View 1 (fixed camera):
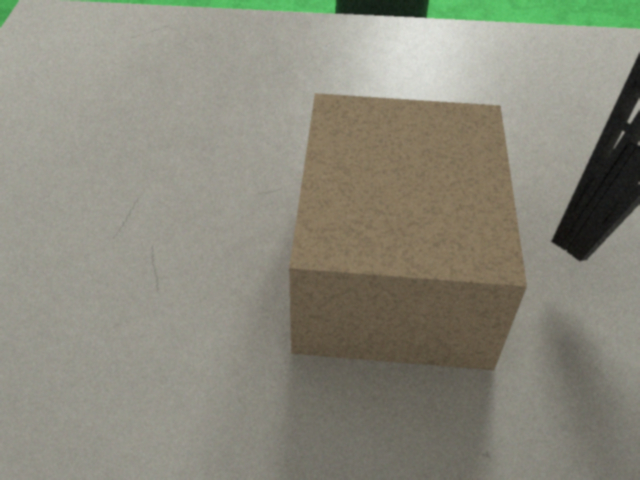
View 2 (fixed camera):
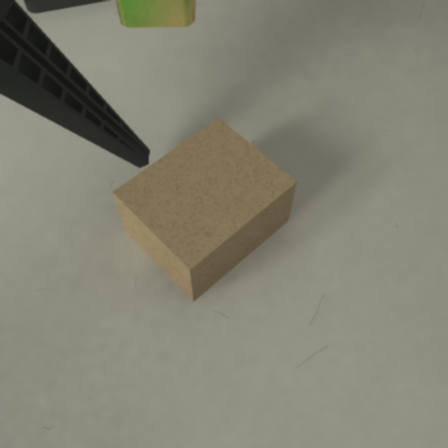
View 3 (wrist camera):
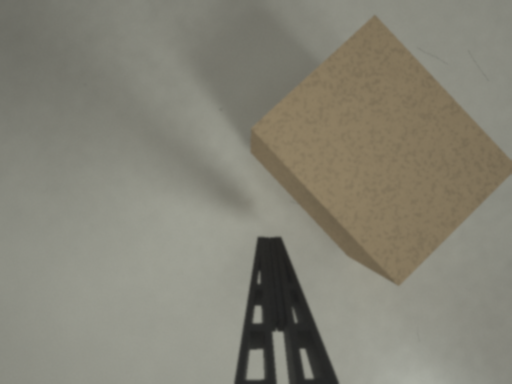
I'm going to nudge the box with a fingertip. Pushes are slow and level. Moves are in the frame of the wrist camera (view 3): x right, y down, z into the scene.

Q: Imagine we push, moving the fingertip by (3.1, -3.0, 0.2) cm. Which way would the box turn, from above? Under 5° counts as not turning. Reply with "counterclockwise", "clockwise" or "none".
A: none
